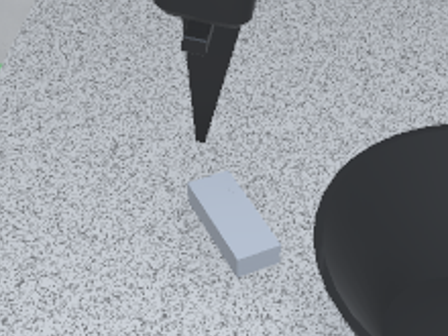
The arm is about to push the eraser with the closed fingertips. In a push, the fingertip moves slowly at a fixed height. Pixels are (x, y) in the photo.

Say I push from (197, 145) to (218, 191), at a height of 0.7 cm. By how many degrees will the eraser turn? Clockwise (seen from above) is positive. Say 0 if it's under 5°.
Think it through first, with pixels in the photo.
In the photo, it goes mostly down.
The center of mass is at (232, 222).
The push's line passes through the center of mass.
Pushing down, through the center of mass, slides it with almost no turn.
Answer: 0
